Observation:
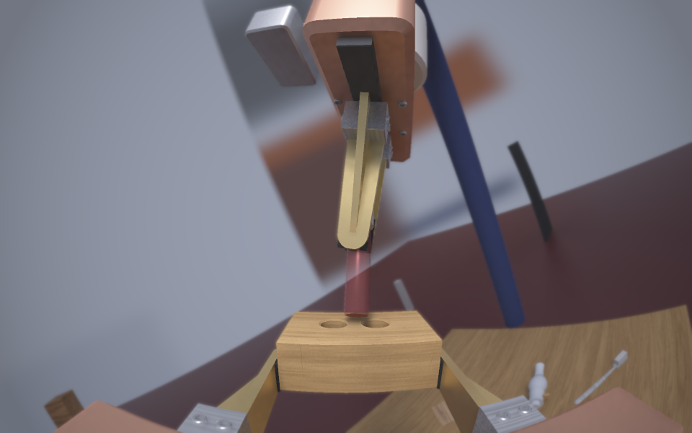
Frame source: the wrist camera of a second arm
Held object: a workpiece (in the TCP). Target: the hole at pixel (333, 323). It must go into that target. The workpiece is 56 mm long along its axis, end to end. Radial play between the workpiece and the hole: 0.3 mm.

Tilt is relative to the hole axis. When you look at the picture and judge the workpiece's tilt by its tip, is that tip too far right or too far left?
The tip is too far left.
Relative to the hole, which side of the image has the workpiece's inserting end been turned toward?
Left
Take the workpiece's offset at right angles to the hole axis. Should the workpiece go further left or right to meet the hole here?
left
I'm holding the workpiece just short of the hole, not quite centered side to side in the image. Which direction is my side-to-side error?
Rightward.
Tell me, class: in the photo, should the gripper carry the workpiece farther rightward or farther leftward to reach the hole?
It should carry it farther leftward.
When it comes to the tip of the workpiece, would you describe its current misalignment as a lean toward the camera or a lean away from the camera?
Toward
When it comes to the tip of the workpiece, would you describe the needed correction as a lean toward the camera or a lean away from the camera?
Away
